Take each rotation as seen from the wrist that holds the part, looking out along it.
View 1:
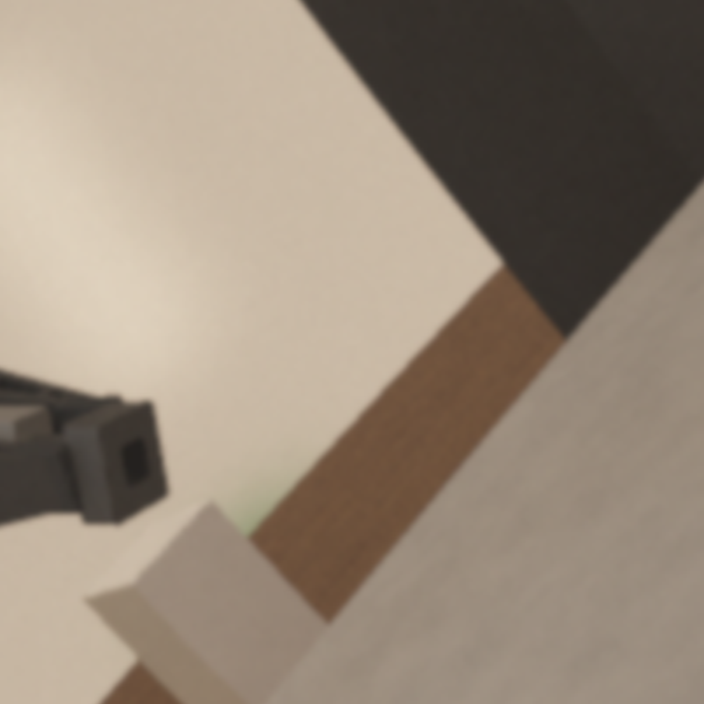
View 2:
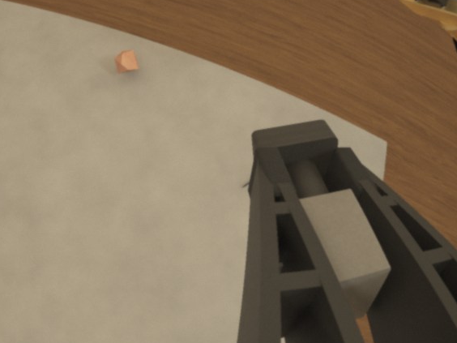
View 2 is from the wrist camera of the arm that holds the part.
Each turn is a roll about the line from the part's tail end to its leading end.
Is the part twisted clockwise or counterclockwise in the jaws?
counterclockwise
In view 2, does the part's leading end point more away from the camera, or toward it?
away
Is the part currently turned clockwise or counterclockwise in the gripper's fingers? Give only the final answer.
counterclockwise
